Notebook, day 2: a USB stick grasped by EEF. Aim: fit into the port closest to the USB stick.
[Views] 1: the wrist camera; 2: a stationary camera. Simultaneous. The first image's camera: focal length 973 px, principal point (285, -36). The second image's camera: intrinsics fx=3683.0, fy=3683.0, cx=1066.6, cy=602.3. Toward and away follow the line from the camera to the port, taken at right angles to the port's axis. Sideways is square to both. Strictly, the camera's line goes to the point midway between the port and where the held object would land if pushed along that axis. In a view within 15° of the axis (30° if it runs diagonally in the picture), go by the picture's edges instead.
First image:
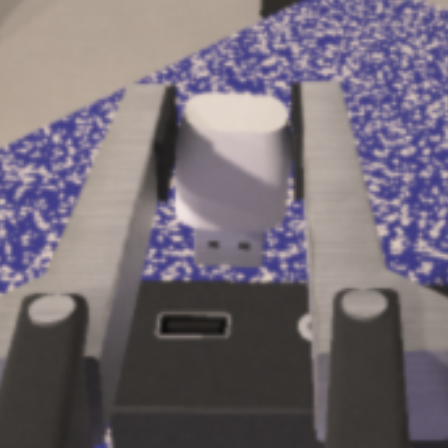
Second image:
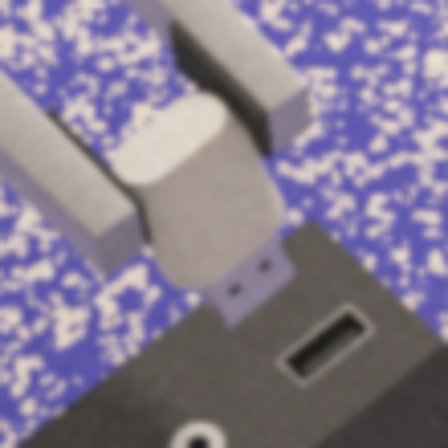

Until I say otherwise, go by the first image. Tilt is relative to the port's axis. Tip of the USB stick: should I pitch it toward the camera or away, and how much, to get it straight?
Toward, 8°

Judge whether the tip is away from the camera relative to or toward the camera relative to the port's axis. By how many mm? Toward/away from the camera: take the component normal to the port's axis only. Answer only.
Toward, 3 mm

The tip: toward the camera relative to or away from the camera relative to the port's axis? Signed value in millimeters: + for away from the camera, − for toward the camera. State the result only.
-3

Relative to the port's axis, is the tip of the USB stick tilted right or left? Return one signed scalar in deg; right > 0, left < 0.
-2

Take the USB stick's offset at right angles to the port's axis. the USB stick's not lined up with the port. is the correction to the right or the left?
to the left

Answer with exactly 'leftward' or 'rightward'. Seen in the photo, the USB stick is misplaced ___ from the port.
rightward
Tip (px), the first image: (228, 256)
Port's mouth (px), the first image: (193, 325)
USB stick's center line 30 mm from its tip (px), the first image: (235, 131)
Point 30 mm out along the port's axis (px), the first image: (191, 196)
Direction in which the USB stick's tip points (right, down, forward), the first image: [-0.07, 0.83, 0.55]
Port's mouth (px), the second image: (325, 345)
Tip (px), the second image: (253, 293)
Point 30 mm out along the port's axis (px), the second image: (284, 228)
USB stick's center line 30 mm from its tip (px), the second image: (179, 158)
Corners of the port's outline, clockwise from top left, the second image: (279, 361), (348, 307), (371, 329), (303, 383)
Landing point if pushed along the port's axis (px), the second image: (280, 364)
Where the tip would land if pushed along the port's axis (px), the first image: (227, 334)

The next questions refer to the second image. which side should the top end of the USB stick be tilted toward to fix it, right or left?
right

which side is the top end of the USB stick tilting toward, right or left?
left
